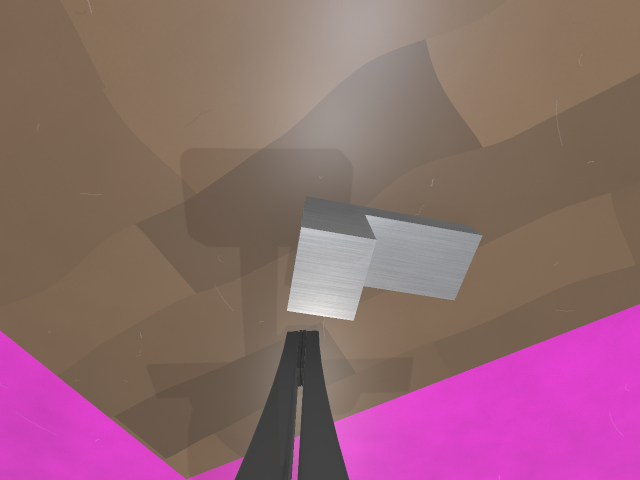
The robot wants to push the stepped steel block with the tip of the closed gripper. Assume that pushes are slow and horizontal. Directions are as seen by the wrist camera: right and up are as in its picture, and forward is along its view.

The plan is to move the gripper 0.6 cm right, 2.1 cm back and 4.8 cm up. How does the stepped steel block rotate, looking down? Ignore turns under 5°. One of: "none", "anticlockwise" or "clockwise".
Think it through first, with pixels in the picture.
The push goes from [303, 338] to [316, 235].
In the picture, it goes mostly up.
The center of mass is at [361, 253]. Projected to the push's height, it's at [359, 246].
The push's line passes left of the center of mass.
Pushing up, left of the center of mass, turns it clockwise.
Answer: clockwise

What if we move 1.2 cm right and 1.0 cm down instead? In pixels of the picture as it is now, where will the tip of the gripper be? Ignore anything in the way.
[327, 358]
